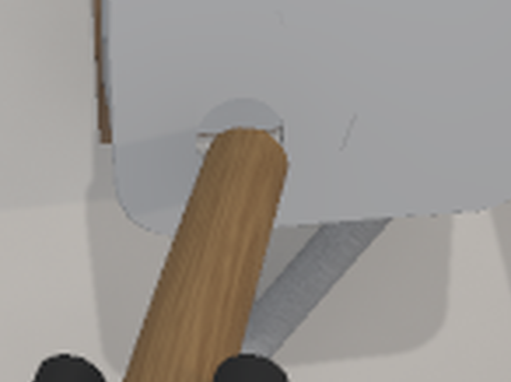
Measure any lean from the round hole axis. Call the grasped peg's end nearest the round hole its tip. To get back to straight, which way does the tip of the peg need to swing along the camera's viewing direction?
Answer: Toward the camera
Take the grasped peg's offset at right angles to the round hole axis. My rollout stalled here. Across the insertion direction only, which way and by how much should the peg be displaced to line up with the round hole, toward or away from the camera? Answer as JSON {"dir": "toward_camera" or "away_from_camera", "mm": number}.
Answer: {"dir": "toward_camera", "mm": 3}
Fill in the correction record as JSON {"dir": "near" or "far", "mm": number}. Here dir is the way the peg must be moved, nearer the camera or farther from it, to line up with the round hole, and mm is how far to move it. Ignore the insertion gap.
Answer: {"dir": "near", "mm": 3}
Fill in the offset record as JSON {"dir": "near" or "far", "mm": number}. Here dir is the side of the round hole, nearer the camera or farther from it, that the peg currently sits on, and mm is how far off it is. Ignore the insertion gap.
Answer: {"dir": "far", "mm": 3}
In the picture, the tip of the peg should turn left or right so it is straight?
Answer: left
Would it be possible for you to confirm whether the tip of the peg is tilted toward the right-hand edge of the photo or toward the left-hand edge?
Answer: It is tilted toward the right-hand edge.
